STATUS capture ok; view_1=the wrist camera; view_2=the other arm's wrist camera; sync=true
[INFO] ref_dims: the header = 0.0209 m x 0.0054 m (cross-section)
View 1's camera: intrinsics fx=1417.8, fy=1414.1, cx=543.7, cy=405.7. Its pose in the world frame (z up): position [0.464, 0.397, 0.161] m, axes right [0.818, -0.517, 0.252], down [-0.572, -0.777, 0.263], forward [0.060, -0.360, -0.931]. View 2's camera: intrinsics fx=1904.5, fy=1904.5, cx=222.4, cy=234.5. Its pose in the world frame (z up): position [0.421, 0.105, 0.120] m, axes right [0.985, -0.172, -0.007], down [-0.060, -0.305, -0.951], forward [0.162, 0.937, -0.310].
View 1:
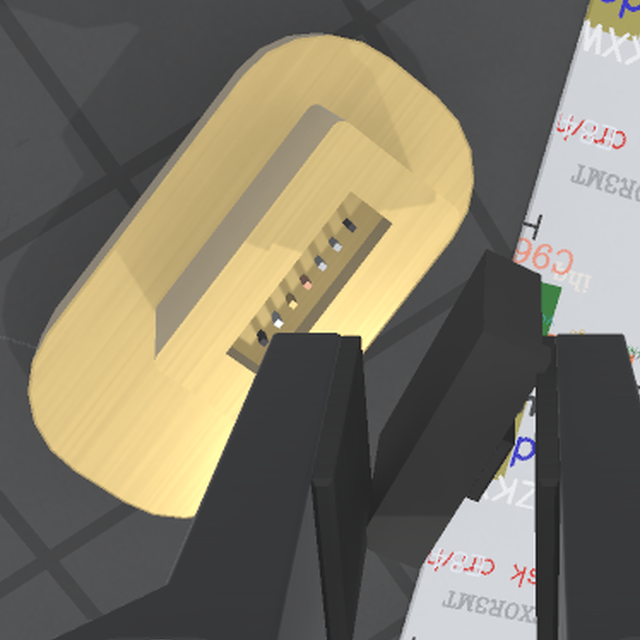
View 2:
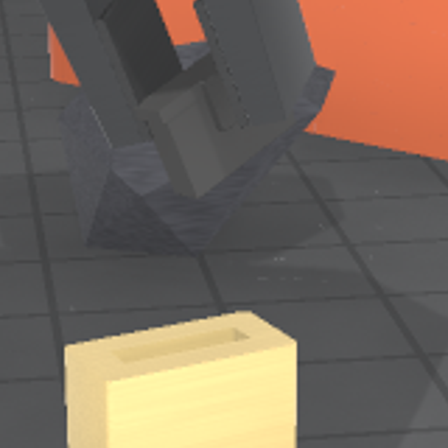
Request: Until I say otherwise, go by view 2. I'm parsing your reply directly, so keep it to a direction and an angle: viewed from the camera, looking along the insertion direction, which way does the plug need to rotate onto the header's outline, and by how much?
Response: clockwise 14°

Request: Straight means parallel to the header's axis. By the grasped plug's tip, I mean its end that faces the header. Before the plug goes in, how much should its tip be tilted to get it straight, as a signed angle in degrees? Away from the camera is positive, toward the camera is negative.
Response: -11°

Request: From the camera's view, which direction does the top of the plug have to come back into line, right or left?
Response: Right

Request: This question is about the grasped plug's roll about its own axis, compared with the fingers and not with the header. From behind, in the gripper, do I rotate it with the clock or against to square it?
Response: against

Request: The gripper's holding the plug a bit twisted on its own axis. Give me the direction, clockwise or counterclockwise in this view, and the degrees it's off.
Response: Clockwise, 28°

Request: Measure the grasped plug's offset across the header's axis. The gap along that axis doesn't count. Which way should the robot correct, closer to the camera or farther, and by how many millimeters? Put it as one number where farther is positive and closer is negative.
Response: +4 mm

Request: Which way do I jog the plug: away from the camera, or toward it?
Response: away
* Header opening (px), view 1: (309, 288)
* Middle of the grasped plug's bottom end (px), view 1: (457, 355)
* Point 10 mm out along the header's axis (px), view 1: (319, 307)
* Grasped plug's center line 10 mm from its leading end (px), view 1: (452, 420)
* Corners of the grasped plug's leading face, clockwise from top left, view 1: (486, 247), (541, 272), (431, 454), (379, 433)
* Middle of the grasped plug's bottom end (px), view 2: (237, 159)
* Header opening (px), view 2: (180, 344)
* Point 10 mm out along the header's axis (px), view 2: (179, 281)
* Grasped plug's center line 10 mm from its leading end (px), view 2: (213, 99)
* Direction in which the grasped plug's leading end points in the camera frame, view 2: [0.33, 0.82, 0.46]
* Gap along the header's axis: 30 mm
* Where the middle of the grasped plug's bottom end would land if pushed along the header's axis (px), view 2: (238, 354)
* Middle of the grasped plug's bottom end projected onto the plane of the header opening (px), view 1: (401, 289)

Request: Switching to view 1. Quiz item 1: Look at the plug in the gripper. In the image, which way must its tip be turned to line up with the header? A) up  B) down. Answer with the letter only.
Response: B

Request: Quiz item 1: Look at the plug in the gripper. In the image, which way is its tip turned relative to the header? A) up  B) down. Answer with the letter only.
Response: A

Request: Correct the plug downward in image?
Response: No

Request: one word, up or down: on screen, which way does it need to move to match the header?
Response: up
